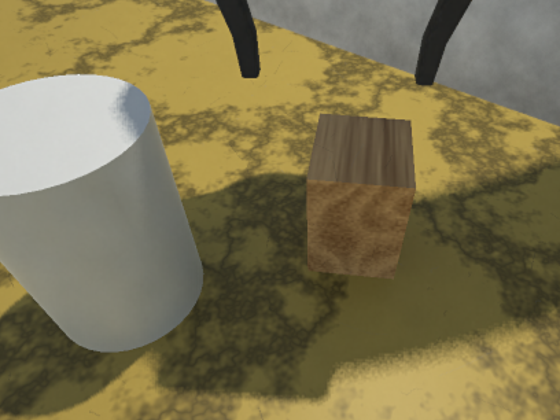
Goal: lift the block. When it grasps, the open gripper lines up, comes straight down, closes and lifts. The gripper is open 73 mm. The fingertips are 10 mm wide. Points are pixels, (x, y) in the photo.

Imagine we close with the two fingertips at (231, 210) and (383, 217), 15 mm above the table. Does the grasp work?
No.
